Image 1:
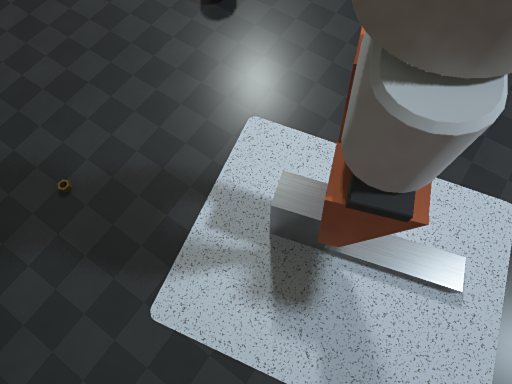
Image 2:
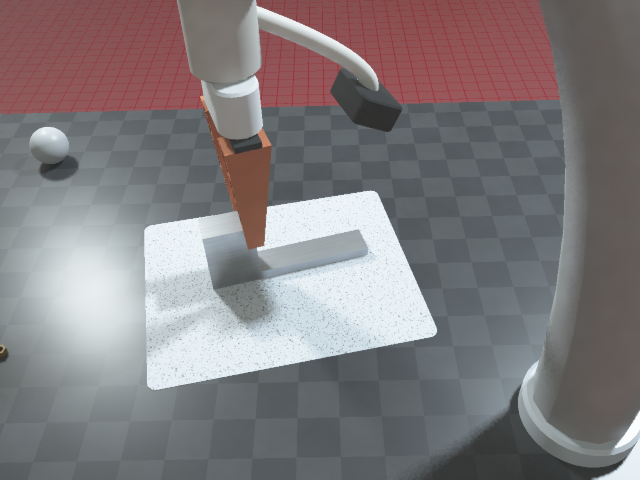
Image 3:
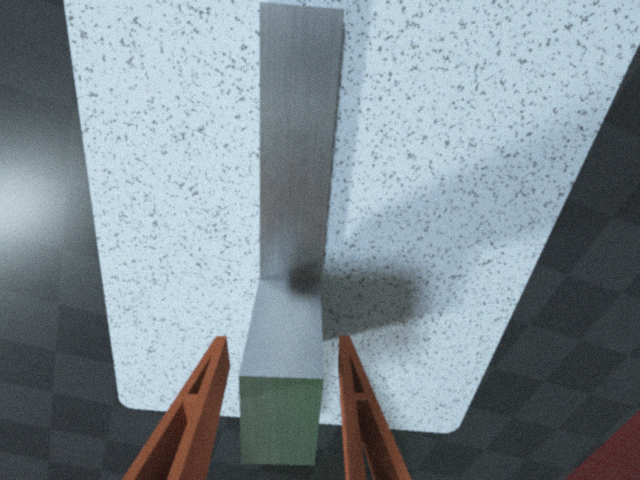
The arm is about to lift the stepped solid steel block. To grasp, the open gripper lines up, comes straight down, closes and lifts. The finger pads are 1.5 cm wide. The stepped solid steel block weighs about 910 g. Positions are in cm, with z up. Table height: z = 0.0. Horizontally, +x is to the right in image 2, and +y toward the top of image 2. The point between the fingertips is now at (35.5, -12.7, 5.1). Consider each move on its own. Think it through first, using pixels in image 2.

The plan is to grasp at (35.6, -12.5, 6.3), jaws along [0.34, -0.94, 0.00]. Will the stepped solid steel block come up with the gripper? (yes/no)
Open fingertips: (243, 206) and (255, 233)
Their height above the table: 6.3 cm
Way in: clear.
The fingers overlap it by 0.3 cm from their tips.
Width at the pads: 2.8 cm
Once gripped, the pads press on it head-on.
Weight: about 910 g
Center of mass: (252, 250), 0.1 cm horizontally from the middle of where it's gripped
The pads can hold that.
Answer: yes

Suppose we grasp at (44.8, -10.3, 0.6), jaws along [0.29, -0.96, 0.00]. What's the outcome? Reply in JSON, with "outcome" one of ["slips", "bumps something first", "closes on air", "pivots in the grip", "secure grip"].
Open fingertips: (343, 232) and (356, 258)
Their height above the table: 0.6 cm
Way in: clear.
The fingers overlap it by 0.4 cm from their tips.
Width at the pads: 2.7 cm
Once gripped, the pads press on it head-on.
Weight: about 910 g
Center of mass: (252, 250), 9.6 cm horizontally from the middle of where it's gripped
That's more twist than the pads can resist.
Answer: {"outcome": "pivots in the grip"}

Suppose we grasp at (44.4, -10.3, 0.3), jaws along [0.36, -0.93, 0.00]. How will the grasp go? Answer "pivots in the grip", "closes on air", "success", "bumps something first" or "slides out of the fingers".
Open fingertips: (338, 234) and (353, 260)
Their height above the table: 0.3 cm
Way in: clear.
The fingers overlap it by 0.7 cm from their tips.
Width at the pads: 2.8 cm
Once gripped, the pads press on it about 5° from head-on.
Weight: about 910 g
Center of mass: (252, 250), 9.2 cm horizontally from the middle of where it's gripped
That's more twist than the pads can resist.
Answer: pivots in the grip
